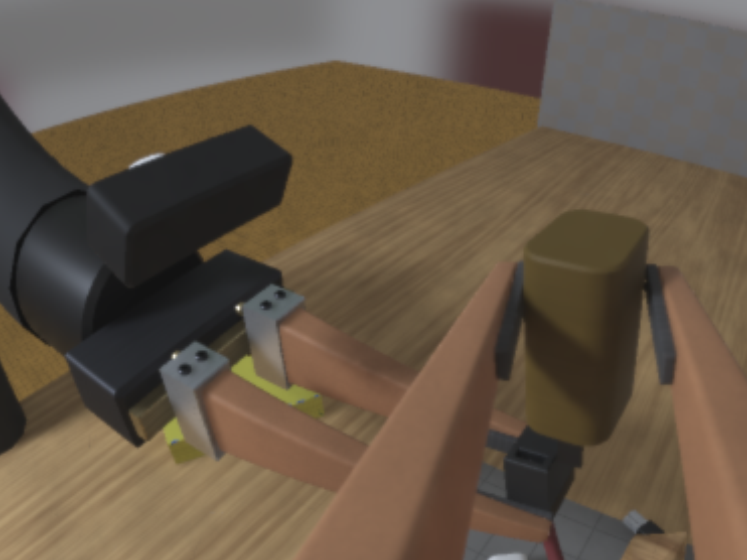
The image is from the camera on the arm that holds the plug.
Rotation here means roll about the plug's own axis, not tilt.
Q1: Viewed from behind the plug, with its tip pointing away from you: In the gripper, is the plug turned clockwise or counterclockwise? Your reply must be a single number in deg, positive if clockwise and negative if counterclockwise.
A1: 20

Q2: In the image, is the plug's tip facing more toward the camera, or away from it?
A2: Away

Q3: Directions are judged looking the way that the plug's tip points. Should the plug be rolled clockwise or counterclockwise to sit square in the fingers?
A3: Counterclockwise
